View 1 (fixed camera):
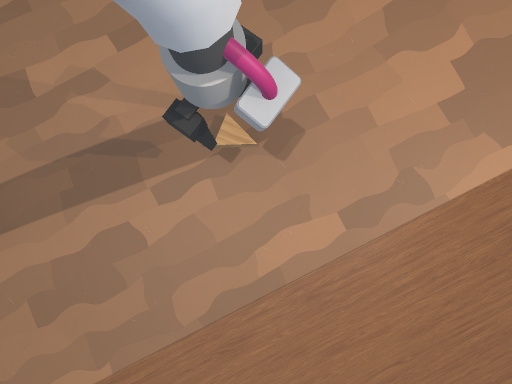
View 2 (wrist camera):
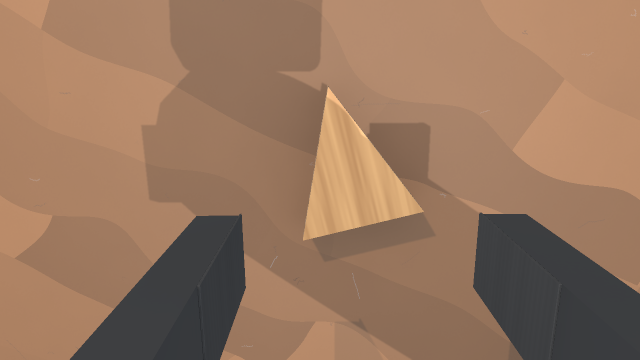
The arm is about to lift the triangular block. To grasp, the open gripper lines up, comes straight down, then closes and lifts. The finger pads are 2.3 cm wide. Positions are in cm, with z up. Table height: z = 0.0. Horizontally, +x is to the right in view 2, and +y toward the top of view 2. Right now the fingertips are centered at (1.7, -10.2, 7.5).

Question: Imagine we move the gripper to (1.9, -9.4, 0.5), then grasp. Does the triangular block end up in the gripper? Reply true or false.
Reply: true

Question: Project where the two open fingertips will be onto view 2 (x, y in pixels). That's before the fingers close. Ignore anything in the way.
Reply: (278, 171) and (429, 170)

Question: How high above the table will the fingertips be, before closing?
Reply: 0.5 cm
